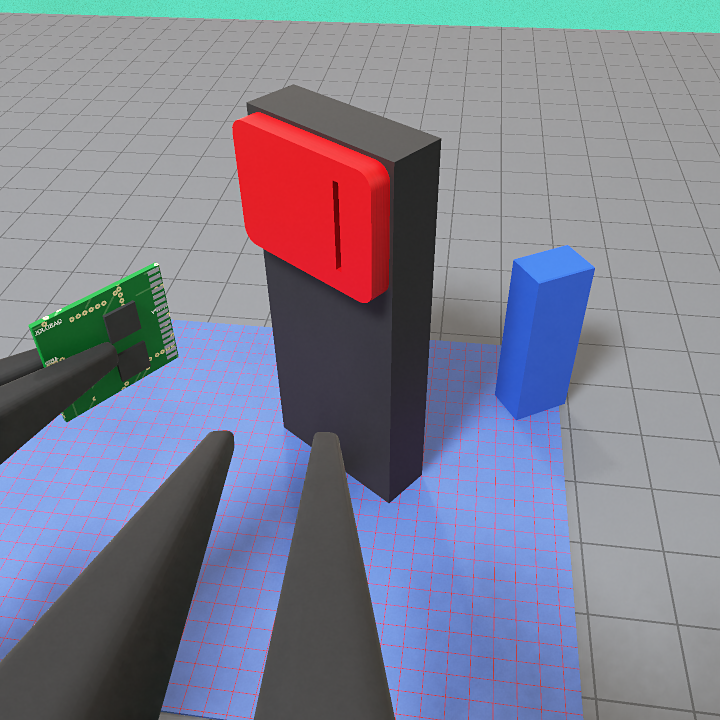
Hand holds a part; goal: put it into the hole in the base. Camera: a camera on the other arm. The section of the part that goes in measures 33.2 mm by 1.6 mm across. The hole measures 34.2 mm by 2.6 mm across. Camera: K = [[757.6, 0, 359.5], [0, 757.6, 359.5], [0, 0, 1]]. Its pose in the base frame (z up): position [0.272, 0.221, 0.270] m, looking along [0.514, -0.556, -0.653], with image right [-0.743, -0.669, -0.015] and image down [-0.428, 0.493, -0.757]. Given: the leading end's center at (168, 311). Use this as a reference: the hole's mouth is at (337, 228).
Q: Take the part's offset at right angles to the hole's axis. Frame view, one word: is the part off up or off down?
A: up
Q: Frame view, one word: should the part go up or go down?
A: down
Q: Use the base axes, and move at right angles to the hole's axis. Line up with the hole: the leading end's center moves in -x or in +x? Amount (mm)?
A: -x, 1.7 mm
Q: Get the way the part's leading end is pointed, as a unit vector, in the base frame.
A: [-0.03, -1.00, 0.00]
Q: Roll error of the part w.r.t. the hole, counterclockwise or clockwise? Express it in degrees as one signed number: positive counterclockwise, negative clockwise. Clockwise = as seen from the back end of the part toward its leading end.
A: -1
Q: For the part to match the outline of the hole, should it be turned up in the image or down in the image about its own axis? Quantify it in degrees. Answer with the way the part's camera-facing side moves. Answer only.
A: Up, 1°
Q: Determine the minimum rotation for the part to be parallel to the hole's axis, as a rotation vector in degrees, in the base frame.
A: [0, 0, 0]
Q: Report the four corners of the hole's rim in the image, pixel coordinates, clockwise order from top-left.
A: (332, 180), (338, 182), (341, 272), (336, 269)
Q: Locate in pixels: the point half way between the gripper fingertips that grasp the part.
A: (107, 346)
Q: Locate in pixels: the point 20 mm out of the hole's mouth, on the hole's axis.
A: (293, 252)
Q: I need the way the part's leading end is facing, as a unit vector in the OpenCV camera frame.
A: [0.69, -0.48, 0.54]
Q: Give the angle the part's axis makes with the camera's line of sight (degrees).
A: 67°
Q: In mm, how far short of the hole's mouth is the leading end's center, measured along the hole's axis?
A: 66.7 mm
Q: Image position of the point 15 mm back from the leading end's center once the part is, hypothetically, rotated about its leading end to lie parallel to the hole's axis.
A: (123, 336)
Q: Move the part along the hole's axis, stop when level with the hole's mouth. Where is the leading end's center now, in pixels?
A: (333, 222)
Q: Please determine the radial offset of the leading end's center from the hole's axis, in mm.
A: 2.4 mm
